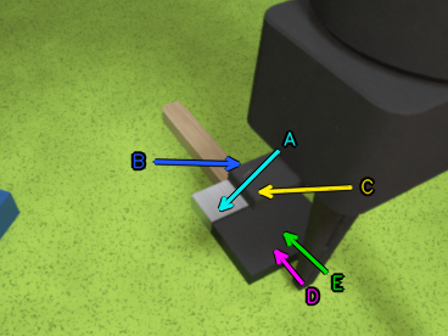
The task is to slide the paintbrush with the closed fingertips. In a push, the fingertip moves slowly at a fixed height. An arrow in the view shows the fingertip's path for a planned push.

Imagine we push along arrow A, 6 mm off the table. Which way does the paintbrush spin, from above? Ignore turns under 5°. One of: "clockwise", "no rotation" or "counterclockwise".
counterclockwise
